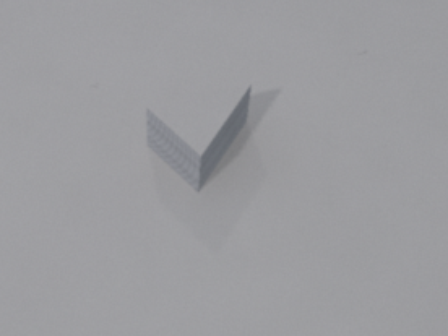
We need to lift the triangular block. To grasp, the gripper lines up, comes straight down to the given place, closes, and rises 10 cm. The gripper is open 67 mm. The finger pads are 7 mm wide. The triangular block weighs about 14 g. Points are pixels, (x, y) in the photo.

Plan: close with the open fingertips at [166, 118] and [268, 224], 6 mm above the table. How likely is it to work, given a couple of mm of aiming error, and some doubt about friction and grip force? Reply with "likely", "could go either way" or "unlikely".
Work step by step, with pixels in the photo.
Way in: clear.
The fingers overlap it by 16 mm from their tips.
Width at the pads: 29 mm
Once gripped, the pads press on it about 20° from head-on.
Weight: about 14 g
Center of mass: [198, 134], 3 mm horizontally from the middle of where it's gripped
The pads can hold that.
Answer: likely
